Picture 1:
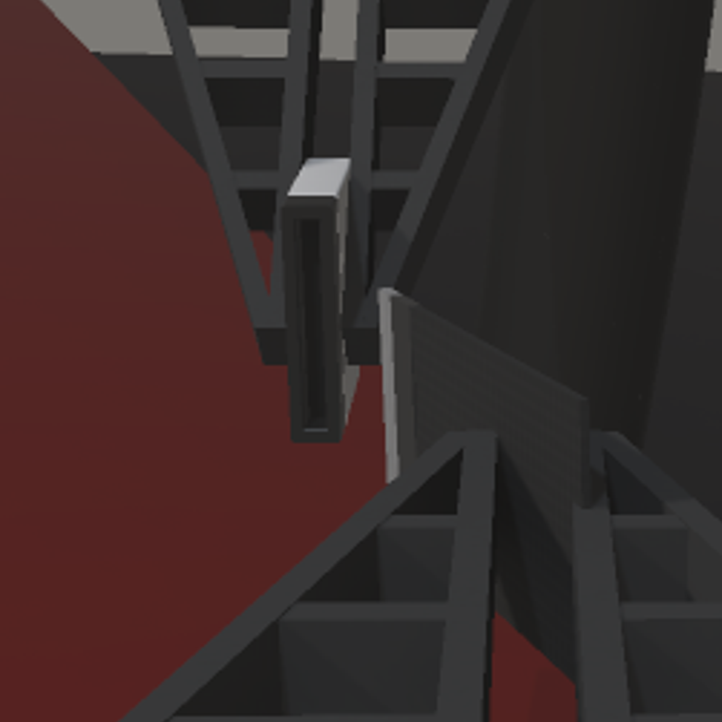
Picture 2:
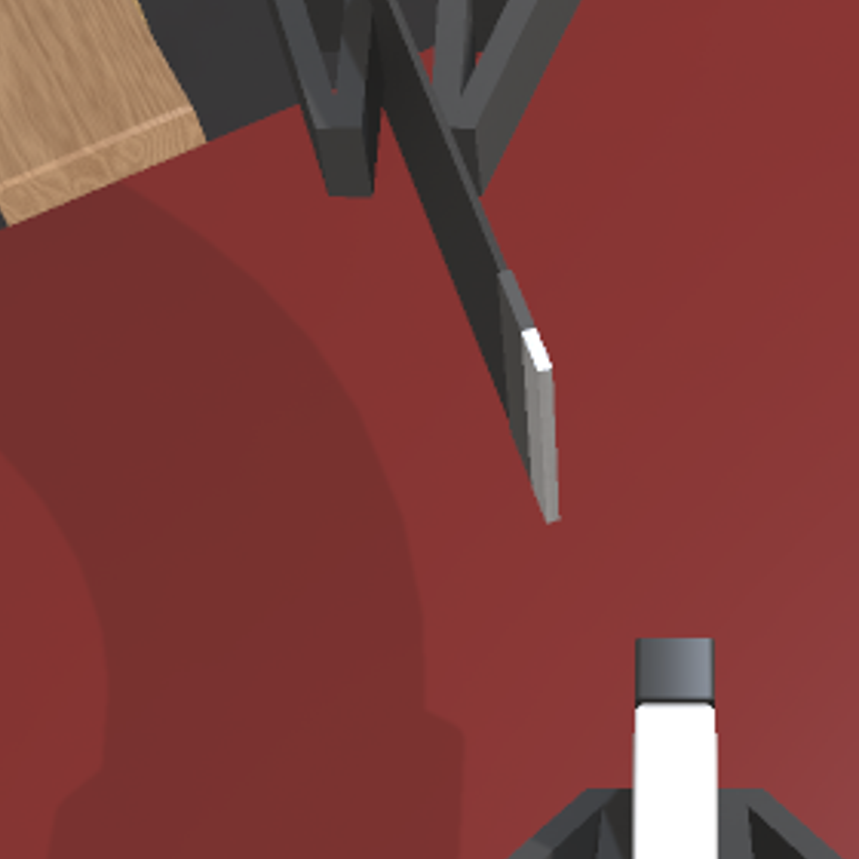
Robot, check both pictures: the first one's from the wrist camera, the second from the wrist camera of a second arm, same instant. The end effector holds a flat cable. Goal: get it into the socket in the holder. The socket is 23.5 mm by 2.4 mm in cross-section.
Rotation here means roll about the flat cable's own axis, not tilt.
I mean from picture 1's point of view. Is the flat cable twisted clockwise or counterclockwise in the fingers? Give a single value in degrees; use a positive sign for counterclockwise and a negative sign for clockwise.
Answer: 1.6
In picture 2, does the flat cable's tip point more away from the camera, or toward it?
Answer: Toward
